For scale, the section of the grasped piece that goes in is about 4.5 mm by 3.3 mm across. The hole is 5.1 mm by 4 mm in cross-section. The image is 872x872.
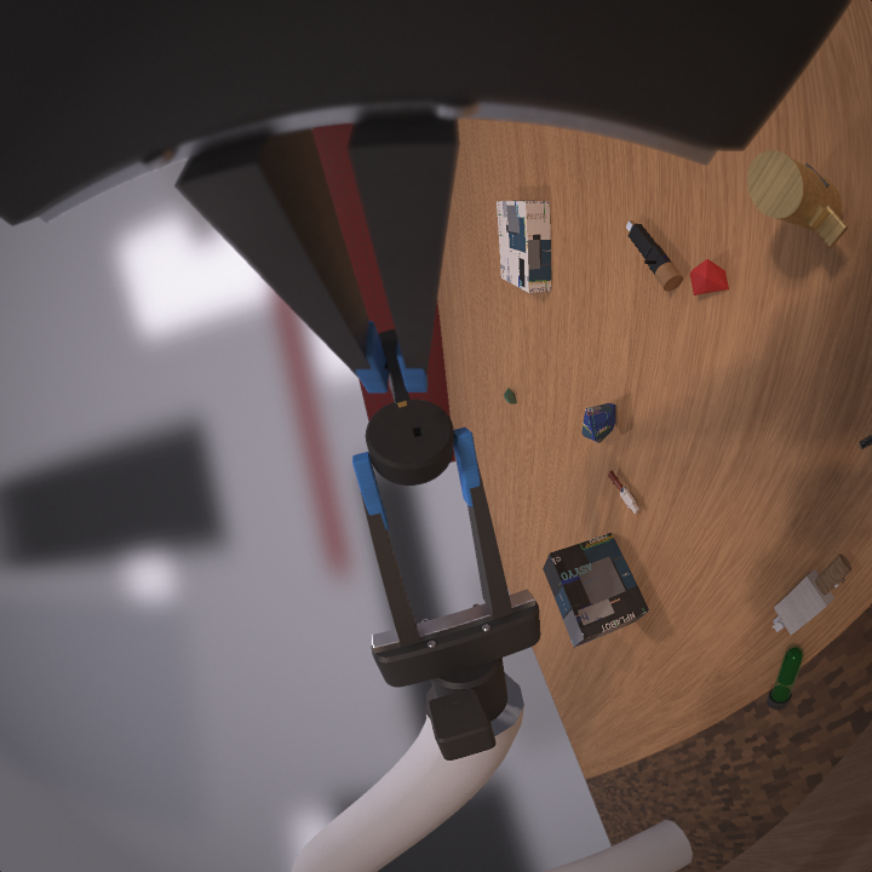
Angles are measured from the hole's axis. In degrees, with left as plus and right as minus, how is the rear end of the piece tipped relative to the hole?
+3°
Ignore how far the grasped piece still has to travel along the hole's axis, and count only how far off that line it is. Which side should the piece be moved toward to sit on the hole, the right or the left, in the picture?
right
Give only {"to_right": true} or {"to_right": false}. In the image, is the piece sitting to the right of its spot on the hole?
{"to_right": false}
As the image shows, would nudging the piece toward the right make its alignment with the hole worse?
No
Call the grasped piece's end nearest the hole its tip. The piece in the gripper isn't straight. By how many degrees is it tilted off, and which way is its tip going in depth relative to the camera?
6°, tip away from the camera
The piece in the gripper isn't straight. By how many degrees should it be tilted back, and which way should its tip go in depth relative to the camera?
6°, tip toward the camera
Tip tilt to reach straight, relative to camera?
6° toward the camera.
